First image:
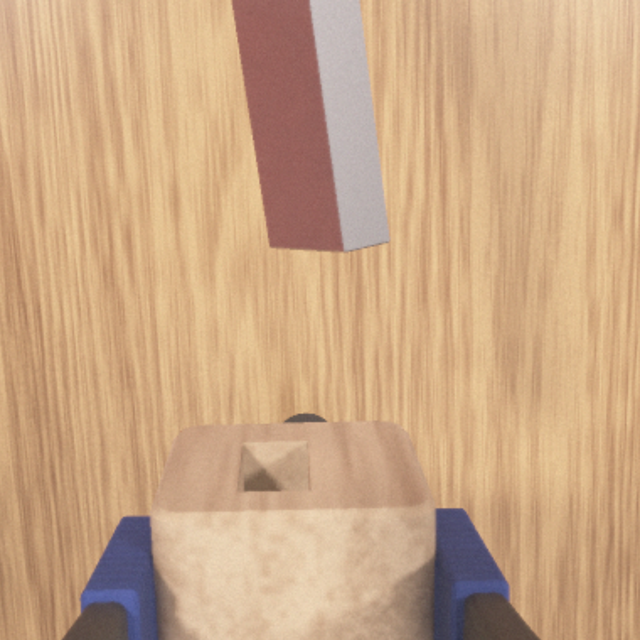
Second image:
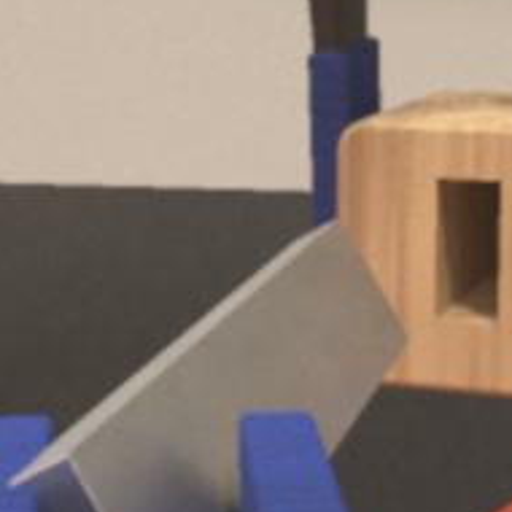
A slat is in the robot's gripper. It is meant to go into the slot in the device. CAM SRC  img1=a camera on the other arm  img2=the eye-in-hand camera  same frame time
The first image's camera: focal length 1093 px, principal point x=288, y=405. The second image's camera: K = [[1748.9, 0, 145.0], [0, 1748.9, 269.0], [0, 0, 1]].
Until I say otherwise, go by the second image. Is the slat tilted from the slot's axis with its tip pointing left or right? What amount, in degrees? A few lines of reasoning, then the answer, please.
Tip at x=353, y=289
50 mm back along its center line: x=245, y=407
If it were straight, that would be at x=179, y=401
The difference has a component of 65.3 px right
At about 10.36 px/mm, that's 65.3 / 10.36 = 6.3 mm
Its rear end leans asin(6.3 / 50) = 7° that way, so its tip points left
Answer: Left, 7°

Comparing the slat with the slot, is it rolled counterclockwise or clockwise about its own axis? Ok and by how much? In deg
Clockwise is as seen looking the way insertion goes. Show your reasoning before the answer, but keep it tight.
Across its tip, its midline runs from x=318, y=228 to x=387, y=350
Matched to the slot, that would run from x=353, y=220 to x=352, y=357
So it's rolled about 30° counterclockwise
Answer: Counterclockwise, 30°
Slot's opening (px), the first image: x=274, y=464
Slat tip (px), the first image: x=327, y=245
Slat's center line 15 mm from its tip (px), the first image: x=308, y=109
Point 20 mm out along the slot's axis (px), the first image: x=269, y=298
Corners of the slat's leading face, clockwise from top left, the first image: x=269, y=248, x=312, y=239, x=390, y=242, x=344, y=253
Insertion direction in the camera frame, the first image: [0.02, 0.96, 0.26]
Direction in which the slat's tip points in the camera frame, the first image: [0.15, 0.95, 0.26]
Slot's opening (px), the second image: x=467, y=251
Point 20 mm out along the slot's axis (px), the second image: x=423, y=283
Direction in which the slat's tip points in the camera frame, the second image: [0.30, -0.20, 0.93]
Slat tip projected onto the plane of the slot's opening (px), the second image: x=416, y=248
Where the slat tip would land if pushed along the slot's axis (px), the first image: x=330, y=463
